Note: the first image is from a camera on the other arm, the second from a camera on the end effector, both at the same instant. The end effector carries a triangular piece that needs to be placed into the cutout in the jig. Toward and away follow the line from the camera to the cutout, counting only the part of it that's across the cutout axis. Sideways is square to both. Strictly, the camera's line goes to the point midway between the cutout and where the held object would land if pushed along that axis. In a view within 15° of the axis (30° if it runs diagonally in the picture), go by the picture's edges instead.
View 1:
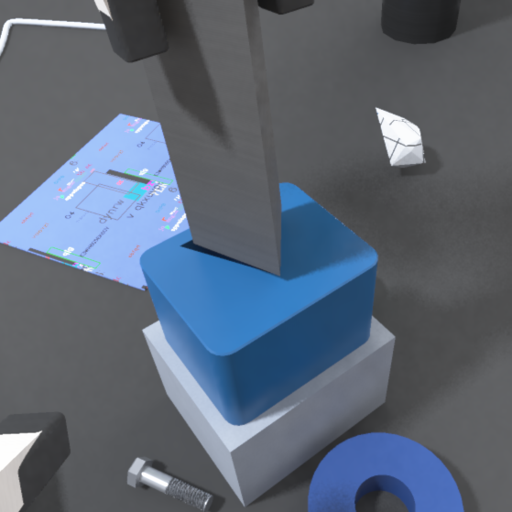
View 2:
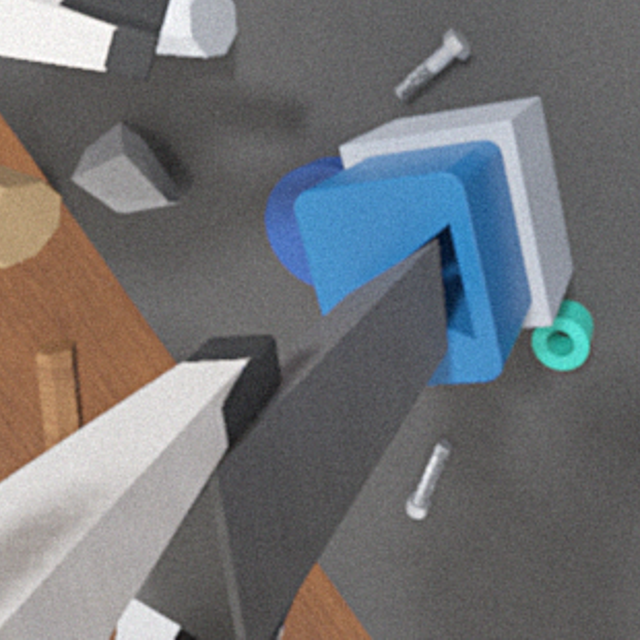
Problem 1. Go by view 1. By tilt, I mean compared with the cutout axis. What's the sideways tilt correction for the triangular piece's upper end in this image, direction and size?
Right, 2.0°

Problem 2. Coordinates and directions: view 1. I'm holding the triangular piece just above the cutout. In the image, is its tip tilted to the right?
Yes

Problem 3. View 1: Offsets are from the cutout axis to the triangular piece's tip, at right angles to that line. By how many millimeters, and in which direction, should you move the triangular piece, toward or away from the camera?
3.4 mm away from the camera

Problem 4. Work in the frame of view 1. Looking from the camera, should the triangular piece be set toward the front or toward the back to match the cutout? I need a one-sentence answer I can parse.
It should be set toward the back.

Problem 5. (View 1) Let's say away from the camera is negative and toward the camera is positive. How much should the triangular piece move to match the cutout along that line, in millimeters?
-3.4 mm

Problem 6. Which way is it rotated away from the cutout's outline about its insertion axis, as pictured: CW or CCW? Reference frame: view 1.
CW

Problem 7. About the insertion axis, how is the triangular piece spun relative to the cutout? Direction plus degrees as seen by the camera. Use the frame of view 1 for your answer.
CW 6.9°

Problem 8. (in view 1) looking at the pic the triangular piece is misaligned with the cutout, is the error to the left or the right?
to the right

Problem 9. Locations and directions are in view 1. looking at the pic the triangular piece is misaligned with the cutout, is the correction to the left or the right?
to the left
